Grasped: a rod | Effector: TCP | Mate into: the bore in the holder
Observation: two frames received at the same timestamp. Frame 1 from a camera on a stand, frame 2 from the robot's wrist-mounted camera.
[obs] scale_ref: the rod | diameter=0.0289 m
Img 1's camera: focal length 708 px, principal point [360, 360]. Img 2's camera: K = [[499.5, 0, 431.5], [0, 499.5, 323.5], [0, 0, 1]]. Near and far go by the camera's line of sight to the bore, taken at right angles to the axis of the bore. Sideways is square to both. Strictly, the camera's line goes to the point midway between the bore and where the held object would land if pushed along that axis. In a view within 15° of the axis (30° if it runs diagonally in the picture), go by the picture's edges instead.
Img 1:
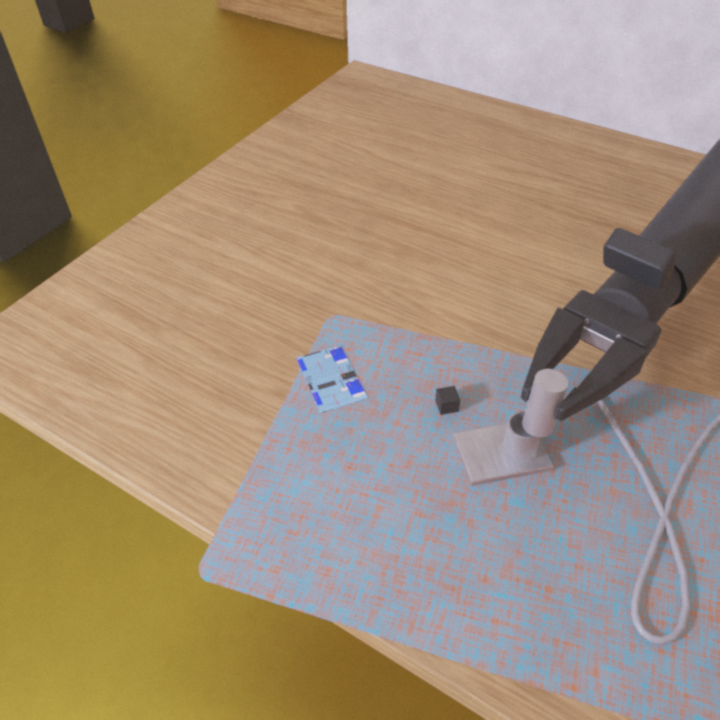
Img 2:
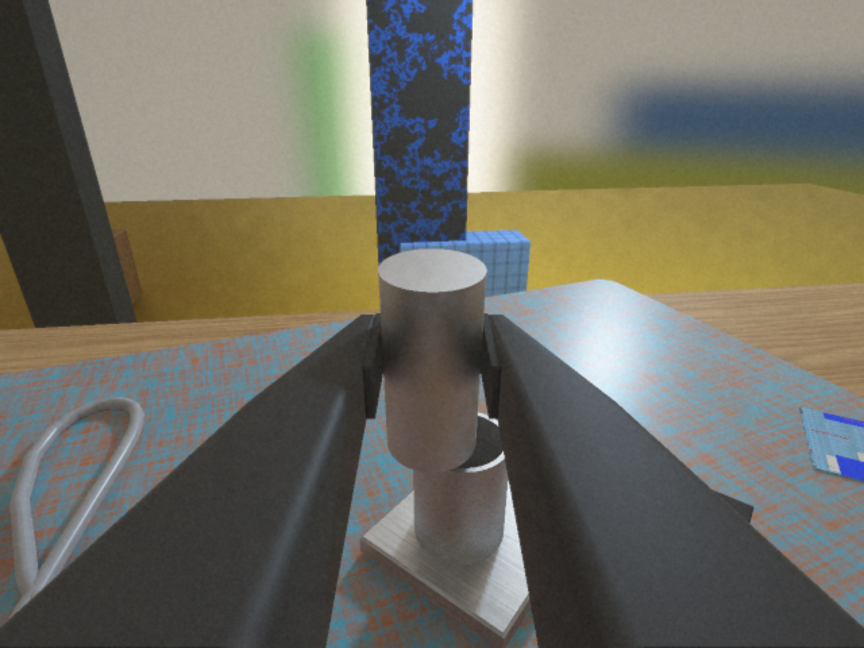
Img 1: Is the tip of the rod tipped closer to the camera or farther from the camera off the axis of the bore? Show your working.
If it were straight, the rod would be seen about 39° from end-on
It's seen about 43° from end-on
Its top leans 43 - 39 = 4° farther from the camera, so its tip points closer to the camera
Final answer: Closer
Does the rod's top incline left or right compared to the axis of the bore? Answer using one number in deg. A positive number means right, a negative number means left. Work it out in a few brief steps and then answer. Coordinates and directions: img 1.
Tip at [537, 425]
50 mm back along its center line: [549, 388]
If it were straight, that would be at [547, 391]
The difference has a component of 1.4 px right
At about 1.16 px/mm, that's 1.4 / 1.16 = 1.2 mm
Its top leans asin(1.2 / 50) = 1° that way, so its tip points left
Final answer: 1
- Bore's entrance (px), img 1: [525, 424]
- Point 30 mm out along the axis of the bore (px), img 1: [530, 404]
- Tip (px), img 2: [431, 439]
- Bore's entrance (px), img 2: [461, 438]
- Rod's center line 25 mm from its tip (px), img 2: [431, 376]
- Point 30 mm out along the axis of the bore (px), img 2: [464, 360]
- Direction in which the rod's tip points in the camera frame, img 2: [0.00, 0.87, 0.49]
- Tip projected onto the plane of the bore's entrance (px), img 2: [431, 446]
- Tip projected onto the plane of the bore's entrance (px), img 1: [537, 427]
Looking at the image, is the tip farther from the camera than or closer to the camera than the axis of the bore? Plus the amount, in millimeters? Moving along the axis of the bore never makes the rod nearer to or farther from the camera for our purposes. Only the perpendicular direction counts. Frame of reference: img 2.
4.6 mm closer
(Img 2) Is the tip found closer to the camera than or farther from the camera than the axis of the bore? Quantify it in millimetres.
4.6 mm closer
